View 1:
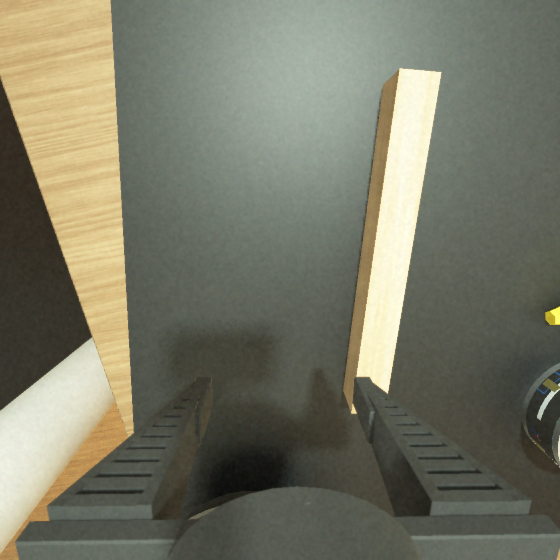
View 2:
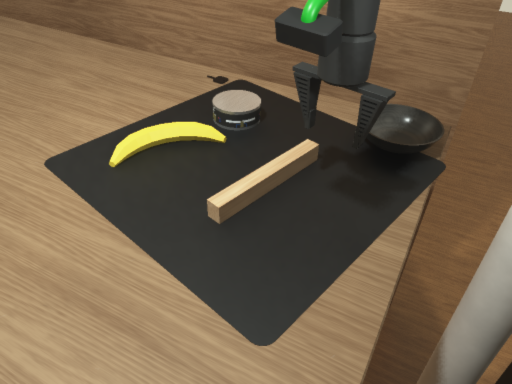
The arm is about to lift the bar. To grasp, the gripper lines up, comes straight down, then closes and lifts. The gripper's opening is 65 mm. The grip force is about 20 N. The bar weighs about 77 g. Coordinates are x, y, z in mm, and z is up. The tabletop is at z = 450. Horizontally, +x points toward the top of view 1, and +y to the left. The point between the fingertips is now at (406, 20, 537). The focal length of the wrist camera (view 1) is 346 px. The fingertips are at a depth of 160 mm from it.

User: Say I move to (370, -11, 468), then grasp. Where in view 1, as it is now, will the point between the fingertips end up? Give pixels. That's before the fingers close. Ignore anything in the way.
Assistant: (324, 380)

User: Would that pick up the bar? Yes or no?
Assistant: No

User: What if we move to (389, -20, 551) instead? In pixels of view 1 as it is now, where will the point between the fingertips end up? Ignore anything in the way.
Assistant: (374, 441)

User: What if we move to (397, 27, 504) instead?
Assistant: (267, 370)

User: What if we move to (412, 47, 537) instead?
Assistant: (224, 378)

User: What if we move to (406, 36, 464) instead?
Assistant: (255, 329)
